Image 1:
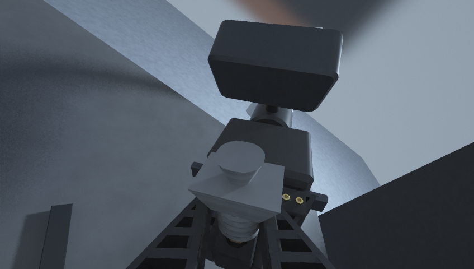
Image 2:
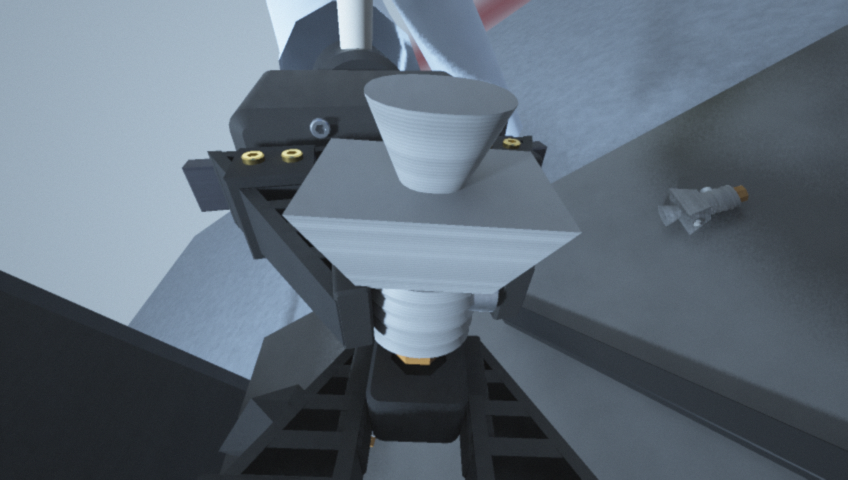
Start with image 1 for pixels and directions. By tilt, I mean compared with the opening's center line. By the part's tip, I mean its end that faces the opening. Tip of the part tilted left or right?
Right
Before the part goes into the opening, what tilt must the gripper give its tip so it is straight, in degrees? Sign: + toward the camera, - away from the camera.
-2°
